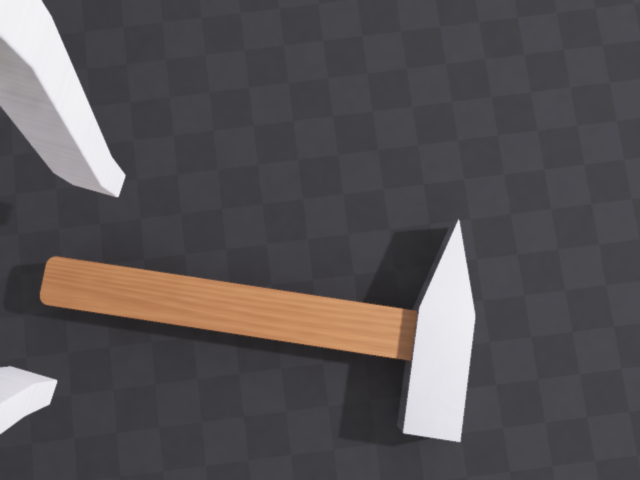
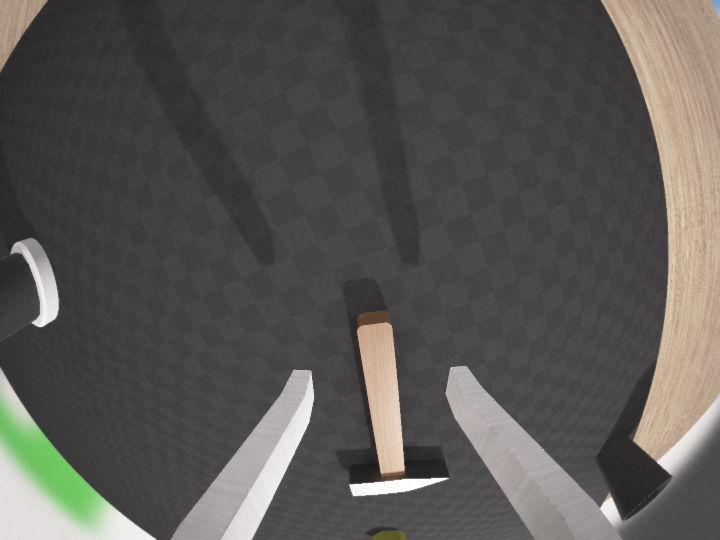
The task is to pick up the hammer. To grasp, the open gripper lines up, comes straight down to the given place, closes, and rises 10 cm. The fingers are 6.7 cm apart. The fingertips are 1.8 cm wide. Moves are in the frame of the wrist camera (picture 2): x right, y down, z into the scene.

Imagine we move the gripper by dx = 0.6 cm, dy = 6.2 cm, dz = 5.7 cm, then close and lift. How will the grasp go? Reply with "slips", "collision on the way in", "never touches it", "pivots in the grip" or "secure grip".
secure grip

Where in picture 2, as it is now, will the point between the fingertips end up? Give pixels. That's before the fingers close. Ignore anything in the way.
(381, 430)

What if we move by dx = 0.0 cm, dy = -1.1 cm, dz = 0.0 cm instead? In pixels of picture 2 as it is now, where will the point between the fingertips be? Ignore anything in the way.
(381, 363)

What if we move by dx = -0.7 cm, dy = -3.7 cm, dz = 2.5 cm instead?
(366, 304)

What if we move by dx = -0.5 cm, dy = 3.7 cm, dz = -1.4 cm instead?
(370, 462)

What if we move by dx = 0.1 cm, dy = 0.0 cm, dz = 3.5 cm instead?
(379, 362)
